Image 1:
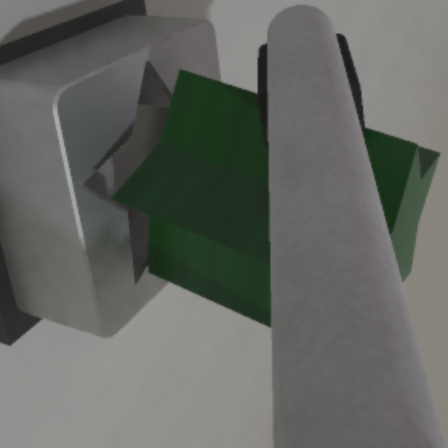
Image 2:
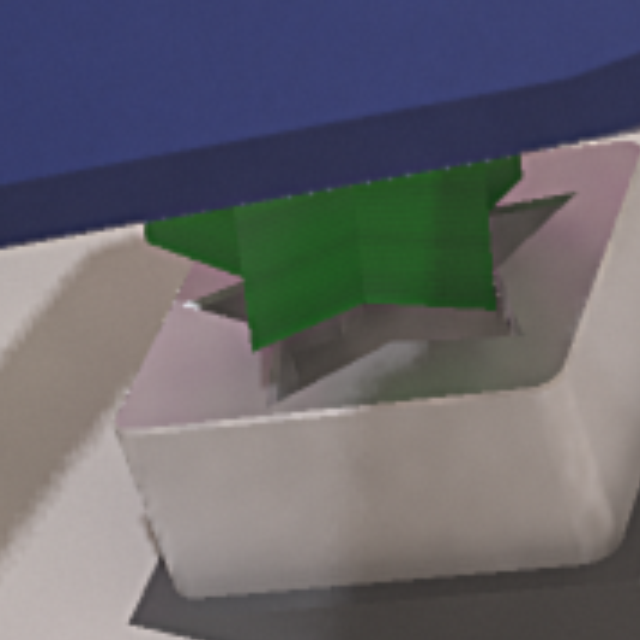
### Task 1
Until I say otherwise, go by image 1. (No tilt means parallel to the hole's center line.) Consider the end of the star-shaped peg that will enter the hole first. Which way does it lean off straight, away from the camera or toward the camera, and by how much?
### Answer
Toward the camera, 6°
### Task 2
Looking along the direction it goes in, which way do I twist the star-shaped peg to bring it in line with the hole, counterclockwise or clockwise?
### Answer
Twist it 6° clockwise.
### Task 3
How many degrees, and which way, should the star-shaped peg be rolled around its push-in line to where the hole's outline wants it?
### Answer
6° clockwise.
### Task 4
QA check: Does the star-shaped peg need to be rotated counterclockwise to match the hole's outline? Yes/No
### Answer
No
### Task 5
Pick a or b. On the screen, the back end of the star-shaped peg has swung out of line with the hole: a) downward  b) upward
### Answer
a
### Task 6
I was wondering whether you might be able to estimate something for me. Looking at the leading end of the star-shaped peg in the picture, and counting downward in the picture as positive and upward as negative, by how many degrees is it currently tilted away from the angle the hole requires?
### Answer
-10°
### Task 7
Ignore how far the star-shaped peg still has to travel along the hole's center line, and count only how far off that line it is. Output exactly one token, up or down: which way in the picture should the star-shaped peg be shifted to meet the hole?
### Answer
down
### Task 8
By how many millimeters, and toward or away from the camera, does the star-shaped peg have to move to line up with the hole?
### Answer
1.9 mm away from the camera.
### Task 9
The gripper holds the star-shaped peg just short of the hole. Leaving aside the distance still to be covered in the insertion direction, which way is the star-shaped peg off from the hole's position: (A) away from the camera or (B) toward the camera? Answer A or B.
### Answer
B
